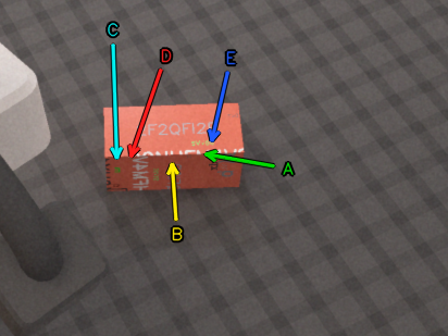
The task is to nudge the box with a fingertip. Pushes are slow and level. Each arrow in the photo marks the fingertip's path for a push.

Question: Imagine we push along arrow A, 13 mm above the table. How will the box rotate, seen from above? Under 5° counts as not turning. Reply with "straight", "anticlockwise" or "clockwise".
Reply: straight

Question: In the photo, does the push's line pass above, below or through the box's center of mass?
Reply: Through it

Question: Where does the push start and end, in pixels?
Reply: From [273, 166] to [206, 154]
